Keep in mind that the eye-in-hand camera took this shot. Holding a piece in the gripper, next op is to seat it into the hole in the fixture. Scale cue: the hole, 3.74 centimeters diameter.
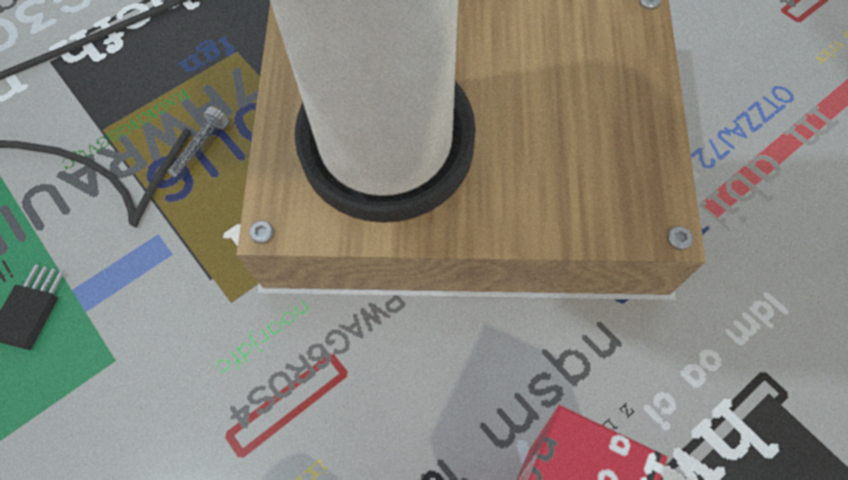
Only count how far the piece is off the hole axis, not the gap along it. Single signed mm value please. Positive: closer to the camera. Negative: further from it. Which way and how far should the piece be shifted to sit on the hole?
-1.7
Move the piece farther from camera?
Yes
